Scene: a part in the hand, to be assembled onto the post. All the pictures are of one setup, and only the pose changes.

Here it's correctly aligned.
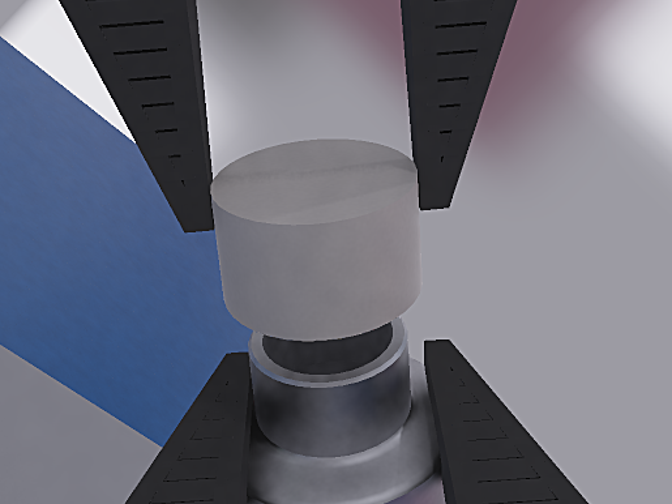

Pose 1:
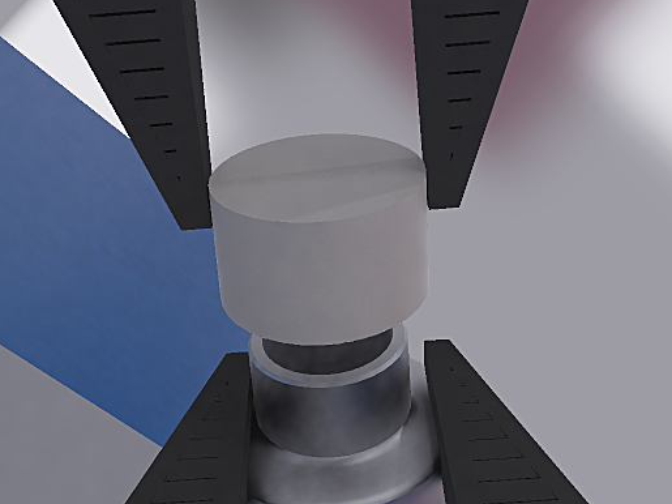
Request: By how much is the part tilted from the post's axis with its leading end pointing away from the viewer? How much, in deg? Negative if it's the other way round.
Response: 0
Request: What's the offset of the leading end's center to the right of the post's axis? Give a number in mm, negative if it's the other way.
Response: 0
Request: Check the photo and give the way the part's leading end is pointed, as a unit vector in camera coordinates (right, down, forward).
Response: [0.05, 0.95, 0.31]

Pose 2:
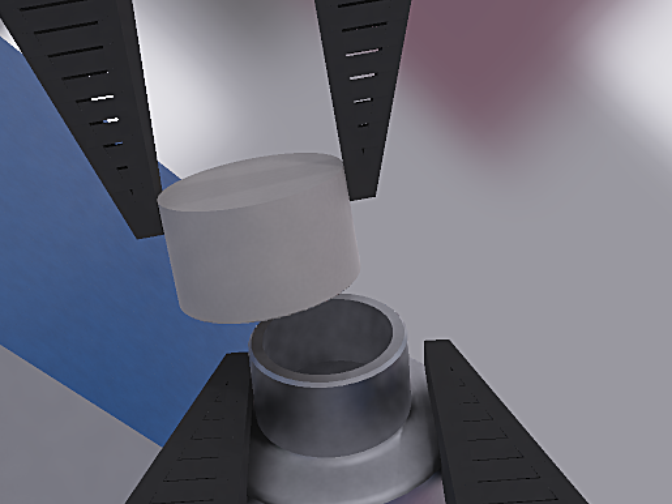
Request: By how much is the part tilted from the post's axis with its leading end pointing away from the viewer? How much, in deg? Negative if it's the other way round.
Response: -9
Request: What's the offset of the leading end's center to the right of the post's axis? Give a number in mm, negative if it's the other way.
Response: -8
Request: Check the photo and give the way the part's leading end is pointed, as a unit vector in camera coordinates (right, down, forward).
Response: [0.16, 0.97, 0.17]

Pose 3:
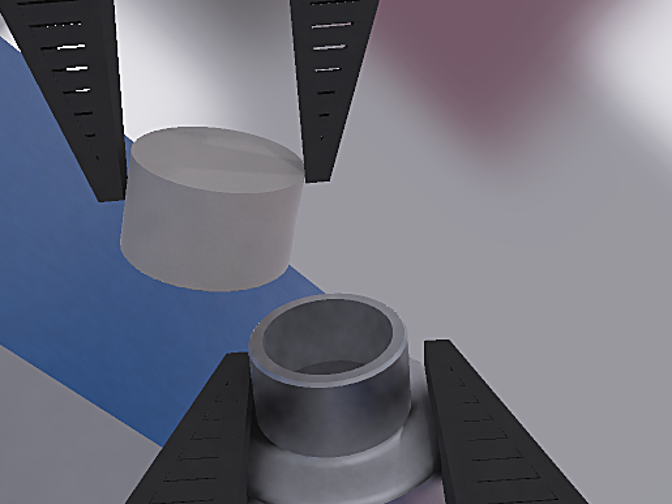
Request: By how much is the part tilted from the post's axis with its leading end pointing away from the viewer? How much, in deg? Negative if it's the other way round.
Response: 0
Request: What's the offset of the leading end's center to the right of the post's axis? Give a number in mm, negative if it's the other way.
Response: -18
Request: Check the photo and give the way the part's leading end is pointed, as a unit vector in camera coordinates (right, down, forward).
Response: [-0.18, 0.95, 0.27]

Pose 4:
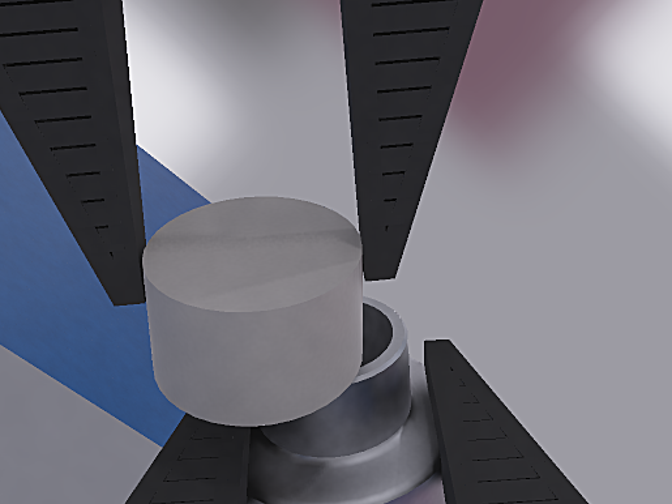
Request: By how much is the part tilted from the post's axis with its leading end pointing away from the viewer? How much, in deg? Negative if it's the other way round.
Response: 3
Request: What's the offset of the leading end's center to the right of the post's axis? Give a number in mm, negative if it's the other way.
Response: -11
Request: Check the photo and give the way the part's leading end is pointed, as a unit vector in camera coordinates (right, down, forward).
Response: [0.00, 0.93, 0.36]
